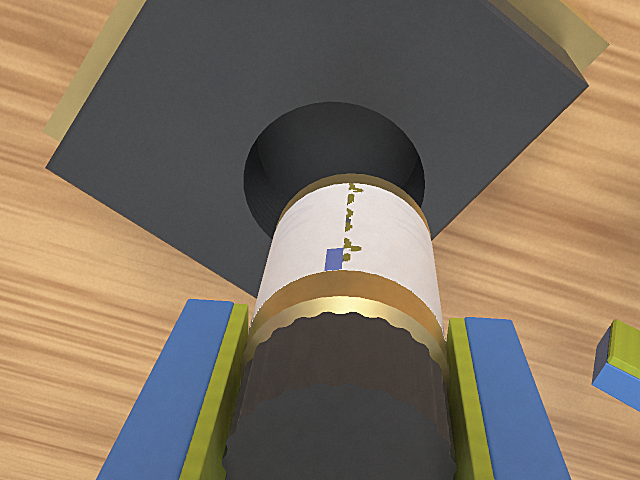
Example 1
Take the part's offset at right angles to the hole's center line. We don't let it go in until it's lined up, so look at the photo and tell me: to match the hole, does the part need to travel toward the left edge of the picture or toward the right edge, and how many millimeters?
Toward the left edge, 4.0 mm
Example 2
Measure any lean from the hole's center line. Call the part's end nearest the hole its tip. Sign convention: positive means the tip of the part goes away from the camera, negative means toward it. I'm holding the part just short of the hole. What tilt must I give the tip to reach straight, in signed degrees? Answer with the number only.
-4
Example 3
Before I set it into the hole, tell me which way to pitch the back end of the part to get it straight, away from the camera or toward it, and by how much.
Away from the camera by 4°
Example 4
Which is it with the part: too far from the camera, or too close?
Too close to the camera, 2.5 mm.
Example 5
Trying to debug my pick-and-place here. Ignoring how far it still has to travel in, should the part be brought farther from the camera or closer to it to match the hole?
Farther
